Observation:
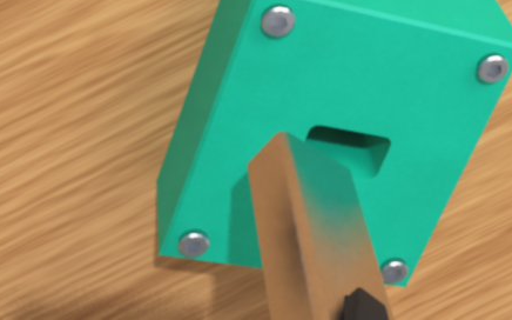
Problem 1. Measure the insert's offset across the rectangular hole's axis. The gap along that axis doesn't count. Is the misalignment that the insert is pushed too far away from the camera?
No
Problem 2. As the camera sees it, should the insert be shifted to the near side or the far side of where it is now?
the far side
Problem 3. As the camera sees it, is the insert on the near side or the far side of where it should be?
the near side
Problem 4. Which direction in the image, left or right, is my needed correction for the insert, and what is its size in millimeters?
Right, 8.7 mm
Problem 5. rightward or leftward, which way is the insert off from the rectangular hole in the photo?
leftward
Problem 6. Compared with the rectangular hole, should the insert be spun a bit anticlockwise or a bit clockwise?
anticlockwise
